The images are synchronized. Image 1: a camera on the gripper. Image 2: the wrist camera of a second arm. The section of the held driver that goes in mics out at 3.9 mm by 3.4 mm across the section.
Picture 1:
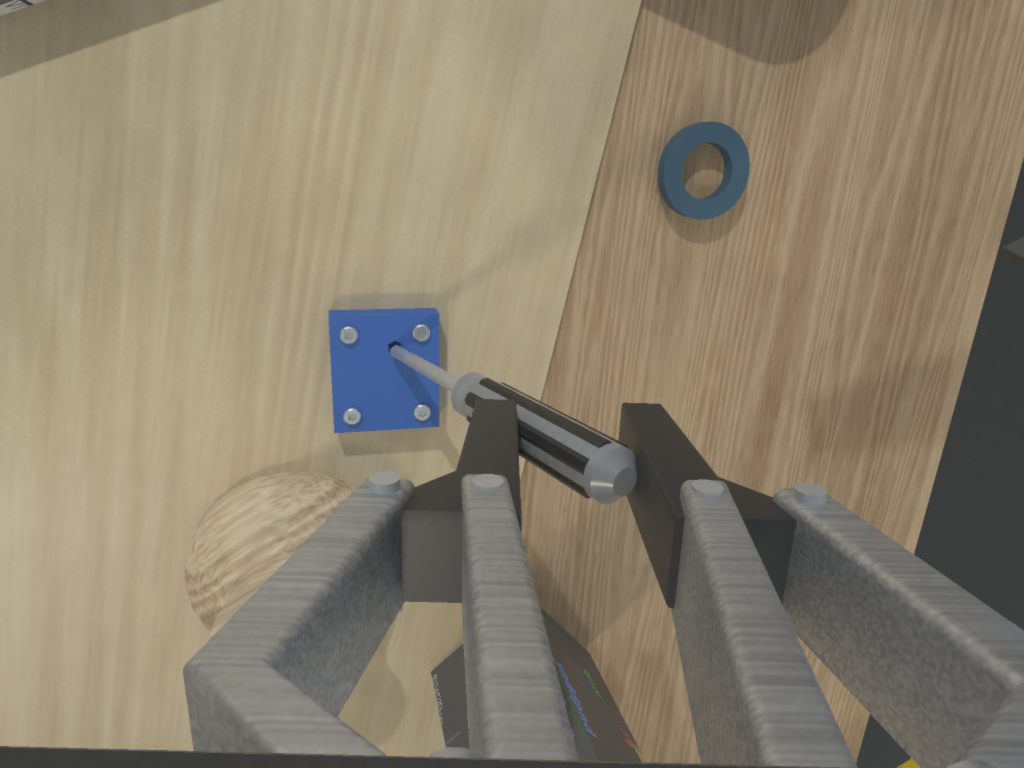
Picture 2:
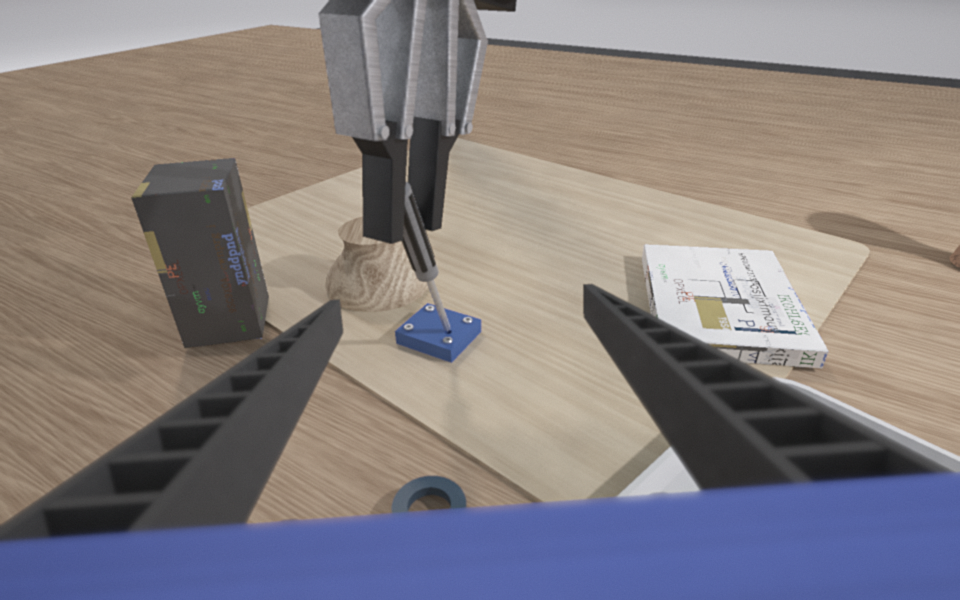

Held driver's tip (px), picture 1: (395, 351)
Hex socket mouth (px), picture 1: (395, 347)
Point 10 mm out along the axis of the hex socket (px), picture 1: (398, 357)
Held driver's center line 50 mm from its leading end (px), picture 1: (483, 401)
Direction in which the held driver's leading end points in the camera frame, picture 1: [-0.53, -0.27, 0.80]
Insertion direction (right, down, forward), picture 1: [-0.23, -0.30, 0.93]
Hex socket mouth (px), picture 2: (448, 331)
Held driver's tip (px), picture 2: (447, 328)
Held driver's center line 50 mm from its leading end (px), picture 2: (424, 265)
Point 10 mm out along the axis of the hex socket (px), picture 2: (447, 316)
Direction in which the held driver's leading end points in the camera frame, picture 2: [0.18, 0.64, 0.75]
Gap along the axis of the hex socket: 1.9 mm
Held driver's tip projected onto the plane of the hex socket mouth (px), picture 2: (447, 331)
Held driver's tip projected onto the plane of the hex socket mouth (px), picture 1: (395, 349)
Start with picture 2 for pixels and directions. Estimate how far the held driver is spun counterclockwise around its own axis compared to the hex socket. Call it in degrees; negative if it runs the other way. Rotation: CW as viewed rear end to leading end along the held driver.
0
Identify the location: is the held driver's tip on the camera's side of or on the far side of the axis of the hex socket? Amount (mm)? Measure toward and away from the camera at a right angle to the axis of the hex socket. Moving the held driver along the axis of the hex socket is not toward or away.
Far side, 0.3 mm
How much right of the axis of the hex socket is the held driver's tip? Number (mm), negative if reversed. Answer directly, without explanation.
-0.4
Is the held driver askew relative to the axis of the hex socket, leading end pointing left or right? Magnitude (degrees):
Right, 11 degrees
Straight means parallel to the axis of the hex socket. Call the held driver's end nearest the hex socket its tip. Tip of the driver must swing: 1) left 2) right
1
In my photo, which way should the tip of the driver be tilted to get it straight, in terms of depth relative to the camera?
Toward the camera
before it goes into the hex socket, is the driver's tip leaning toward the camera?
no
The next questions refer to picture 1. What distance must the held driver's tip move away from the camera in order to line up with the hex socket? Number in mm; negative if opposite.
-0.5
